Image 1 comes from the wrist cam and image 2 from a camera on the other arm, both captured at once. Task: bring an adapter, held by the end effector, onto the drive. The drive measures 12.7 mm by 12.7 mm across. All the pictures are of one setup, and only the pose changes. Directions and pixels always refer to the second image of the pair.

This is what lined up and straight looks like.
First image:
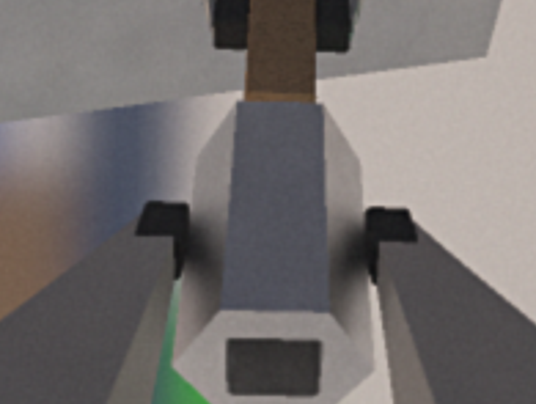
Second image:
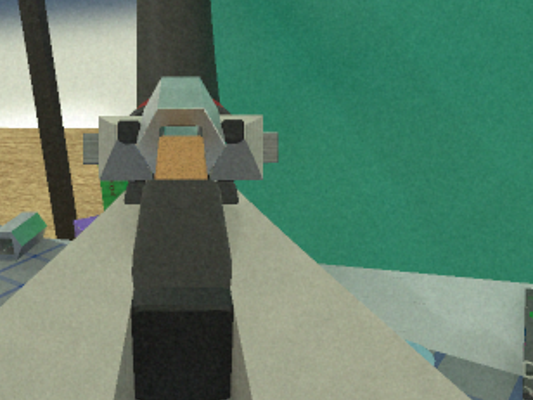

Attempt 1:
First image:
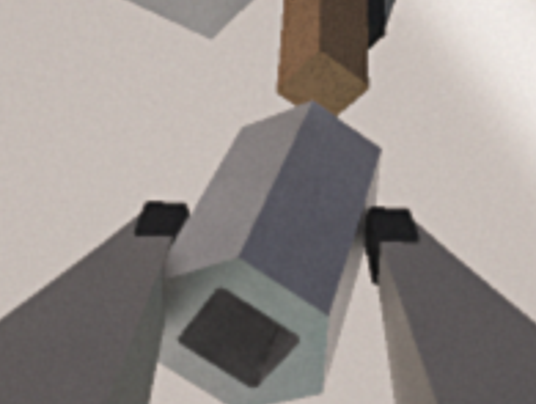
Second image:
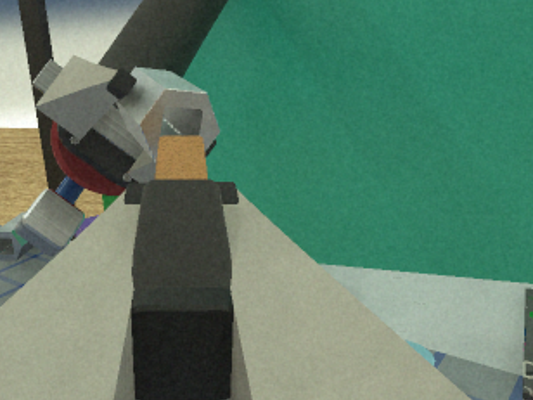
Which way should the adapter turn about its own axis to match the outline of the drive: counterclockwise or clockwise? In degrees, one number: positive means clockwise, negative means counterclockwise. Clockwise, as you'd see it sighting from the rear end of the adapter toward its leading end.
+10

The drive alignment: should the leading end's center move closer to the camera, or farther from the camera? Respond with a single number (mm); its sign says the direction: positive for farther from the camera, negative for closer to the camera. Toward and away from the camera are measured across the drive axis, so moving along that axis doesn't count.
+2.9

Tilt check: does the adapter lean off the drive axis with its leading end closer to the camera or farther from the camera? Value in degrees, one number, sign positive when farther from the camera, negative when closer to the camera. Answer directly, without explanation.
-2
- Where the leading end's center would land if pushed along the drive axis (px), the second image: (181, 147)
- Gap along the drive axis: 19.6 mm

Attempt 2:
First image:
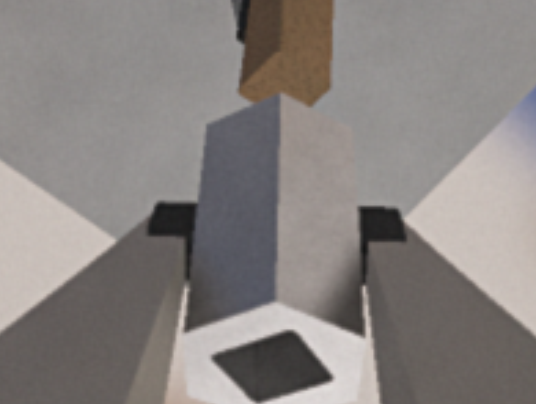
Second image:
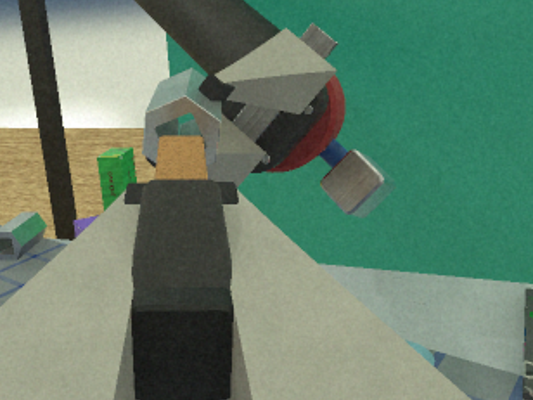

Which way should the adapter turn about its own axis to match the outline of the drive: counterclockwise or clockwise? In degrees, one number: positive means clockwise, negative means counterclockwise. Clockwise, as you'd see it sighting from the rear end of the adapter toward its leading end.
-24

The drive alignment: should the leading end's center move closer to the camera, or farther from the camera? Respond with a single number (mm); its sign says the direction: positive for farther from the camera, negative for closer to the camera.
+0.1

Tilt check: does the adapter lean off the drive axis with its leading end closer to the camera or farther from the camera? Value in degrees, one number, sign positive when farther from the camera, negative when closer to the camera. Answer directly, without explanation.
0
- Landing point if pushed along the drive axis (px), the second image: (181, 156)
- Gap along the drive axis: 17.9 mm

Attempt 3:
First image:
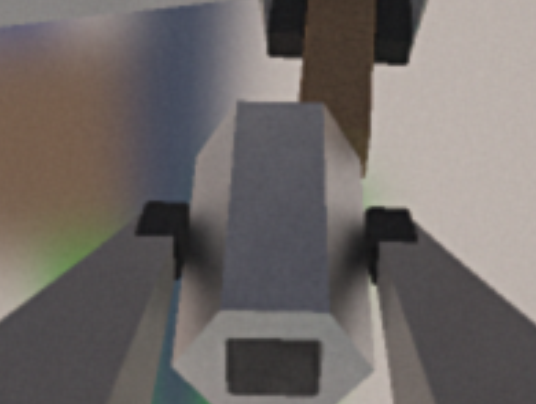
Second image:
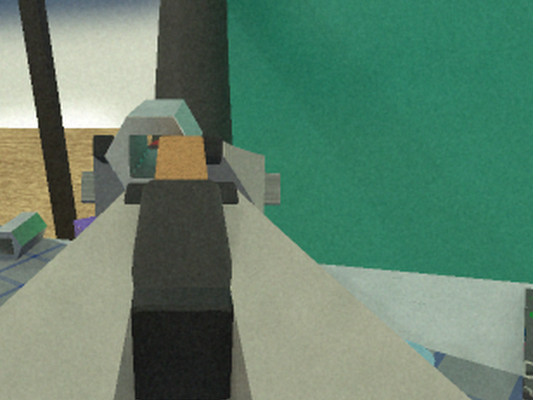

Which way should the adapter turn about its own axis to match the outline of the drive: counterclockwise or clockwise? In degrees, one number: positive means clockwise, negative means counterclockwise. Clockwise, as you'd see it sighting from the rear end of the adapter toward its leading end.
0

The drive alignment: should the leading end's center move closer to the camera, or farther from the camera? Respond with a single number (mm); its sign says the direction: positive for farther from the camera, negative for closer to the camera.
-1.4

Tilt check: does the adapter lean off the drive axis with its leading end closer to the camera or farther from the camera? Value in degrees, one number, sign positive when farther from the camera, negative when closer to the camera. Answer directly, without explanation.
-7
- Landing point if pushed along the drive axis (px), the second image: (150, 159)
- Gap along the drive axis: 2.6 mm

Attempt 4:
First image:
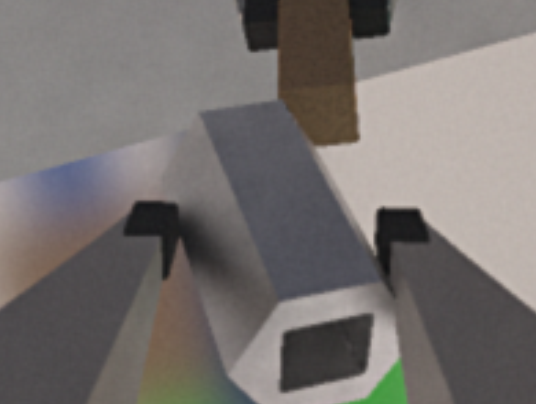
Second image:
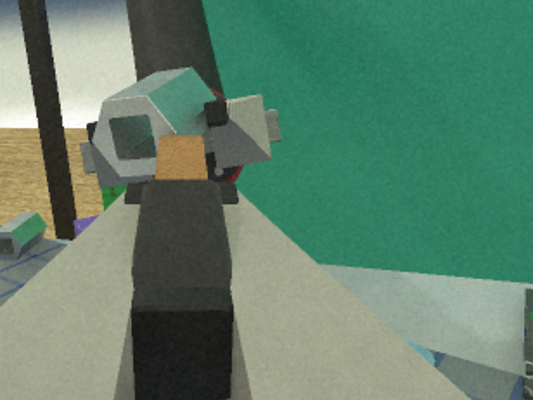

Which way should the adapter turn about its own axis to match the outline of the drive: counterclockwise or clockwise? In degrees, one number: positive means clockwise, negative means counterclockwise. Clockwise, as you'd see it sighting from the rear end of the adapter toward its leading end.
-11

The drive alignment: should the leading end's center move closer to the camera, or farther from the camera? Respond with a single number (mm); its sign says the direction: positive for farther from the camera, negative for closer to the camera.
+2.7
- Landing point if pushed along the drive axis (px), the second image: (131, 142)
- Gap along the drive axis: 4.3 mm
